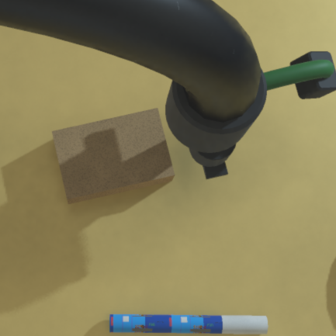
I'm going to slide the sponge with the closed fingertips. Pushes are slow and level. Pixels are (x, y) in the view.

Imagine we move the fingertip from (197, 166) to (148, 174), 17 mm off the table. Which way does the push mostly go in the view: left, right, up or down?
left

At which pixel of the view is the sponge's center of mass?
(112, 156)

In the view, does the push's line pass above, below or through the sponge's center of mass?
Below it

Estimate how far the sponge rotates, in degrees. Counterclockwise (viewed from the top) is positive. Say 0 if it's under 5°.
-10
